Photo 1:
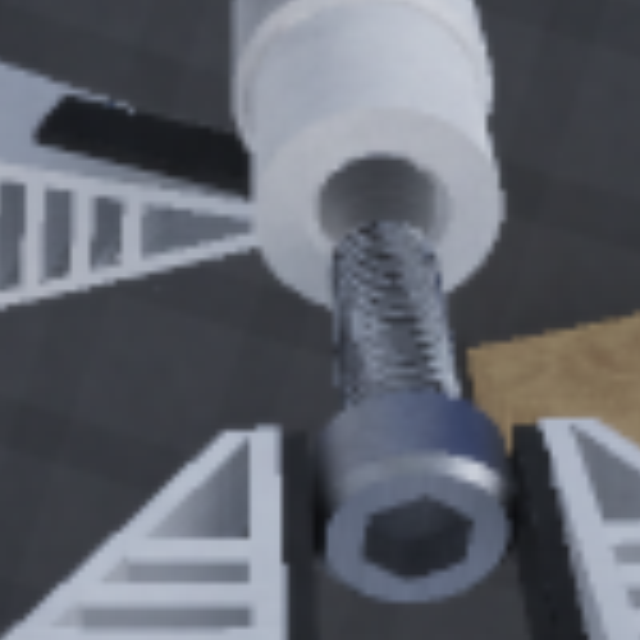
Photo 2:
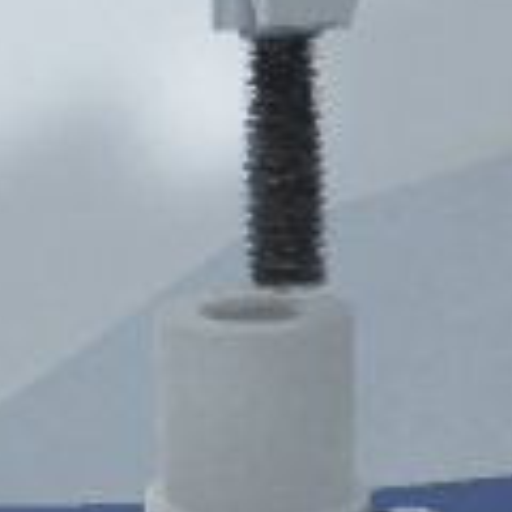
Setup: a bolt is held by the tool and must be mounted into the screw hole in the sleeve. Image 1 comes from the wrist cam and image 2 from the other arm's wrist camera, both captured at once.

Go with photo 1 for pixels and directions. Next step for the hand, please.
Move the bolt 3.0 mm towards the camera. Then slide it straight in.
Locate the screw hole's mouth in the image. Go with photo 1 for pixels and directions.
[378, 213]
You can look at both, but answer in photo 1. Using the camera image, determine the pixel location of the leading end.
[382, 263]
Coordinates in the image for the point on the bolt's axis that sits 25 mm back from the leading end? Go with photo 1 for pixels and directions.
[410, 486]
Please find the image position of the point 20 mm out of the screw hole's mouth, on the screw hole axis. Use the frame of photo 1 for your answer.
[398, 379]
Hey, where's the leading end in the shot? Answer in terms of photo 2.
[286, 283]
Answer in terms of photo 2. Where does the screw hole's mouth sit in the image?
[255, 309]
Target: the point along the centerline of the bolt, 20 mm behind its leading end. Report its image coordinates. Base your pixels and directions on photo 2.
[281, 63]
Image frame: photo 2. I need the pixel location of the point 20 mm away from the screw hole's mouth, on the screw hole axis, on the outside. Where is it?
[250, 89]
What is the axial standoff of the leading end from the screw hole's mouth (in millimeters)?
2.2 mm
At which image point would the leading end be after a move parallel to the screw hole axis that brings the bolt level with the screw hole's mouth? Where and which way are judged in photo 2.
[286, 306]
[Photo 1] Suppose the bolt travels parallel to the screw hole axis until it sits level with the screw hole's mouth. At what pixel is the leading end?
[380, 246]
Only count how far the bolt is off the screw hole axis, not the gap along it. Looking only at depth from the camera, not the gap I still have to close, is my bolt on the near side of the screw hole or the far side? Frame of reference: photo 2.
It's on the far side.
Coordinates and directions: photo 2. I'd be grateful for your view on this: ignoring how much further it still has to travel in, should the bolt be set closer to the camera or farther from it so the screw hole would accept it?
closer
